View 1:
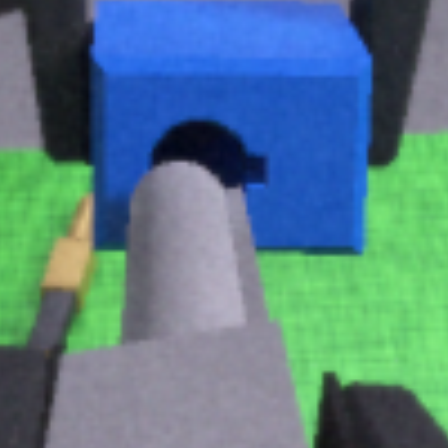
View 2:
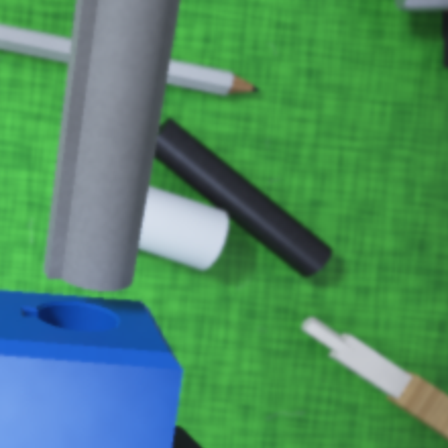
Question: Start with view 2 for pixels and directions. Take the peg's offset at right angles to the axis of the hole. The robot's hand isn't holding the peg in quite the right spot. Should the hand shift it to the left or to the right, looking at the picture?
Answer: It should shift it to the left.

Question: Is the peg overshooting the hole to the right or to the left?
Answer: right

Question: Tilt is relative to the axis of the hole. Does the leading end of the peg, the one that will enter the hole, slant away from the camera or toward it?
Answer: away

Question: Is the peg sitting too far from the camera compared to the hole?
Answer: Yes

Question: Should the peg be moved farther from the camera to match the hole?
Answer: No

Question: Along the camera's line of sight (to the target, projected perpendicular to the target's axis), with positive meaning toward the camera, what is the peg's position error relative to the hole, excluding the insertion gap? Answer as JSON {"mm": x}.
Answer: {"mm": -2.8}

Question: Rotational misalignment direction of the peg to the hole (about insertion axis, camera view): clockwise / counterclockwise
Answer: counterclockwise

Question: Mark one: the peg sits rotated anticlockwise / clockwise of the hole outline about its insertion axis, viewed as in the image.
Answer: anticlockwise

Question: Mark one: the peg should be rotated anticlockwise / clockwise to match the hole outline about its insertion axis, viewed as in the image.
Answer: clockwise

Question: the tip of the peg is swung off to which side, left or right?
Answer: left
